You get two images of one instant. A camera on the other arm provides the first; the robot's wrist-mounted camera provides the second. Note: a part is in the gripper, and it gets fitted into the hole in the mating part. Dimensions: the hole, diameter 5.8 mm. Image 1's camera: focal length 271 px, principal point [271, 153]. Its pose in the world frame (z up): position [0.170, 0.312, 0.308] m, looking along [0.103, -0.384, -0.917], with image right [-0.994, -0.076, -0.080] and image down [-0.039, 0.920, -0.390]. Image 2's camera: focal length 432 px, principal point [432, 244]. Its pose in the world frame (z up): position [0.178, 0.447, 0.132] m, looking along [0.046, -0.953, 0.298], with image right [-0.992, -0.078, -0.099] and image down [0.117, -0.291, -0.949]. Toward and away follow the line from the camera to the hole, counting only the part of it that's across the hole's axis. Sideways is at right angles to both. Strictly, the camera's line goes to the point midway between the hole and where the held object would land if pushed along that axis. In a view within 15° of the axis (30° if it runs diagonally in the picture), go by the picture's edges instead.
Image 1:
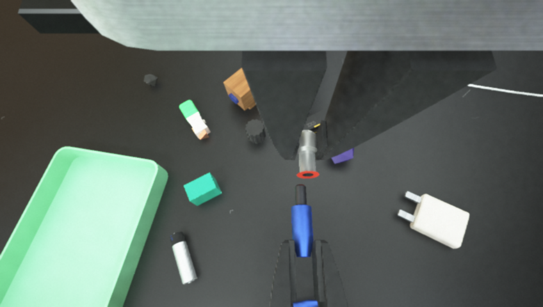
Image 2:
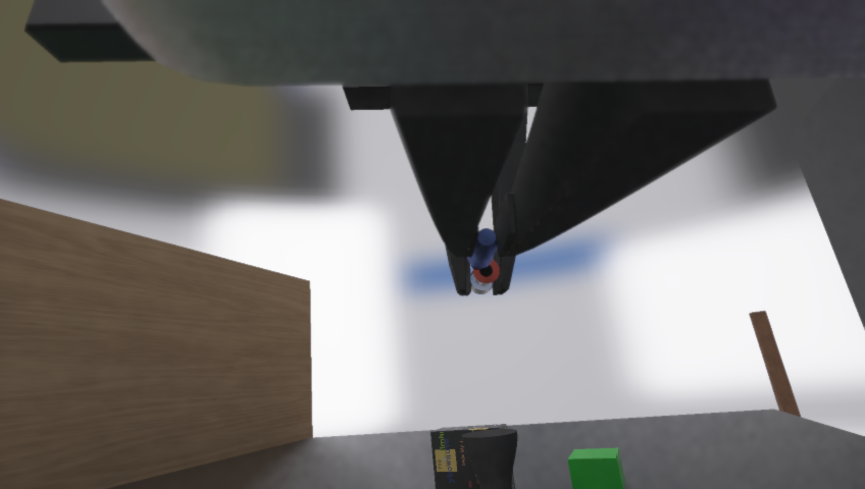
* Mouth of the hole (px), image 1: [307, 174]
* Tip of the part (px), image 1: [300, 185]
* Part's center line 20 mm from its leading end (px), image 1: [302, 226]
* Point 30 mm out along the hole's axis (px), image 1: [311, 235]
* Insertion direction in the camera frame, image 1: [0.00, -0.91, 0.41]
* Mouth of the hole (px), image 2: [486, 270]
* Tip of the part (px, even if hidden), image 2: [477, 264]
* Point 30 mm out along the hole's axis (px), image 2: [495, 248]
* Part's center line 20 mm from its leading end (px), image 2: [482, 249]
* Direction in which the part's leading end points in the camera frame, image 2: [0.00, 0.32, 0.95]
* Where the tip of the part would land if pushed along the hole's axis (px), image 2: [475, 268]
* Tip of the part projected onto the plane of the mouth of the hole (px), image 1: [299, 174]
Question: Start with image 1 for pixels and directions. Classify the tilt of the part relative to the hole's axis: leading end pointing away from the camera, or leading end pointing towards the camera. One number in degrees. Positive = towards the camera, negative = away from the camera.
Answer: 0
